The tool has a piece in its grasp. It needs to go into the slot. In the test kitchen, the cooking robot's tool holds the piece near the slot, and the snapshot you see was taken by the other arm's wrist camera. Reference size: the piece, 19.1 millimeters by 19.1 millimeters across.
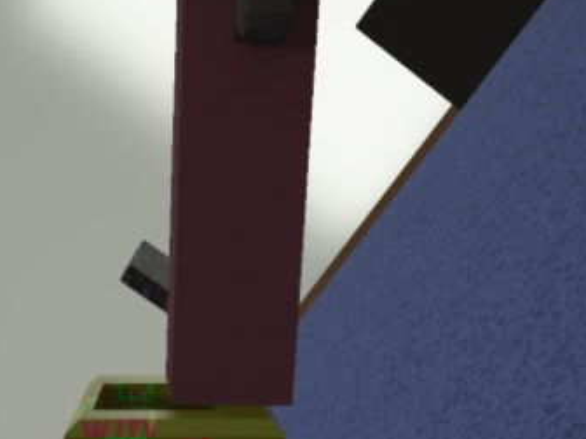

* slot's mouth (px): (157, 396)
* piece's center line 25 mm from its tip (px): (232, 239)
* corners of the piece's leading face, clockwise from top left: (165, 375), (271, 377), (292, 406), (171, 404)
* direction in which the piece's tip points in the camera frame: [-0.03, 0.97, 0.24]
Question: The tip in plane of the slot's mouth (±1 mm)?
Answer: yes
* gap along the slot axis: 0.7 mm
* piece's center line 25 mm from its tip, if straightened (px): (227, 239)
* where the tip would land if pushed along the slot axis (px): (224, 394)
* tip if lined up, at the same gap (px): (157, 391)
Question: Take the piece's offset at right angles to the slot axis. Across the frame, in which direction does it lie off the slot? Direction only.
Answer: right
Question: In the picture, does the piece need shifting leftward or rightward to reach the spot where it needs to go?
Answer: It needs shifting leftward.
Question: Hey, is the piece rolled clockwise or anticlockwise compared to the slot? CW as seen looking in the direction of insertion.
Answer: anticlockwise
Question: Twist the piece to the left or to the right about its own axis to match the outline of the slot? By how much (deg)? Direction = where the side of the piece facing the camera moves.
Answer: 3 degrees left
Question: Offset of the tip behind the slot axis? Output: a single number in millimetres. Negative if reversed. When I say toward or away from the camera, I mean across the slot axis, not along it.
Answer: 1.6
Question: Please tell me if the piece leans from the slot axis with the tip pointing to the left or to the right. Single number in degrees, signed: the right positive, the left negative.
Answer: -2
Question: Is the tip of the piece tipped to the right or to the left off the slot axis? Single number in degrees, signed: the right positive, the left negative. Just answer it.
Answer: -2
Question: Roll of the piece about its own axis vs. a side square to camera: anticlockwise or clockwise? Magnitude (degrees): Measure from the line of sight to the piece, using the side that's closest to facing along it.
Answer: 7 degrees anticlockwise
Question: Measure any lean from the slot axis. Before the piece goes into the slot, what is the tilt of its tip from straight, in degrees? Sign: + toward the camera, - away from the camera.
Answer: -2°
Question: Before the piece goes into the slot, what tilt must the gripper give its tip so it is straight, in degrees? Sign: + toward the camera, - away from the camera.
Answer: +2°
